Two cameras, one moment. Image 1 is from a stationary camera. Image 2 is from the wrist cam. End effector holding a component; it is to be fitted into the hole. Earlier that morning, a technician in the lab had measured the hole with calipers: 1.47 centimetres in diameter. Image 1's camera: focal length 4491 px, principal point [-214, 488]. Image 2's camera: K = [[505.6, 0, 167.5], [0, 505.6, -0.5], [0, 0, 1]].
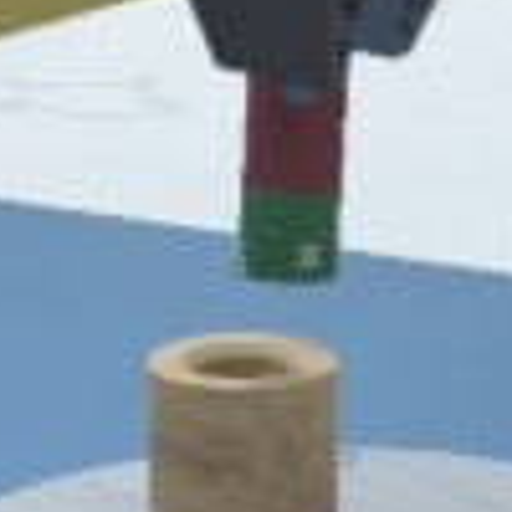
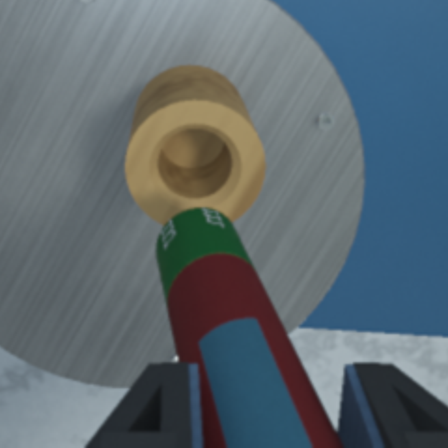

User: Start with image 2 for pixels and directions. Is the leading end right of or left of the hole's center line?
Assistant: Left
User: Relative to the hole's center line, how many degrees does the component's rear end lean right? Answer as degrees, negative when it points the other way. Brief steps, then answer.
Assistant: Leading end at [196, 245]
30 mm back along its center line: [253, 407]
If it were straight, that would be at [211, 412]
The difference has a component of 41.9 px right
At about 8.96 px/mm, that's 41.9 / 8.96 = 4.7 mm
Its rear end leans asin(4.7 / 30) = 9° that way, so its leading end points left
So: 9
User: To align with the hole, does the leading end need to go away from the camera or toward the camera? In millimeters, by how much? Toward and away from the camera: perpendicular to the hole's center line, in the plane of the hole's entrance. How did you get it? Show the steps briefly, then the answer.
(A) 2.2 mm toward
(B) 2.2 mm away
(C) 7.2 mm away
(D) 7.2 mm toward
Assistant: Image 2: leading end at [196, 245], hole at [195, 167]
Image 1: leading end at [286, 277], hole at [242, 360]
Let g be the gap along the axis, d the offset away from image 2's camera, and s the offset to the right in image 2
s ≈ -1.2 mm
In image 2 it looks 12.4 mm out along the axis: 0.45 g + 0.89 d + 0.01 s = 12.4
In image 1 it looks 11.6 mm out along the axis: 0.96 g - 0.11 d + 0.27 s = 11.6
Solving: g = 13.3 mm, d = 7.2 mm
So: D
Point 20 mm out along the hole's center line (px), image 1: [241, 224]
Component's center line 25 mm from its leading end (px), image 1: [296, 100]
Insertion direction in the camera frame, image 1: [0.04, 0.95, 0.32]
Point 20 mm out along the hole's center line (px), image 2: [202, 228]
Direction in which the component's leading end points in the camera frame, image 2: [-0.16, -0.13, 0.98]
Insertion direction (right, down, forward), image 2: [0.00, -0.14, 0.99]
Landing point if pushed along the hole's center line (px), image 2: [192, 203]
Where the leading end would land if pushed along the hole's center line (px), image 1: [287, 367]
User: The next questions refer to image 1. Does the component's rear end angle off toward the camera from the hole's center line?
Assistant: No
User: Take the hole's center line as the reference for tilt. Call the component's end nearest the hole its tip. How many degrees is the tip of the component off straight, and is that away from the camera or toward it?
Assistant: 8°, toward the camera
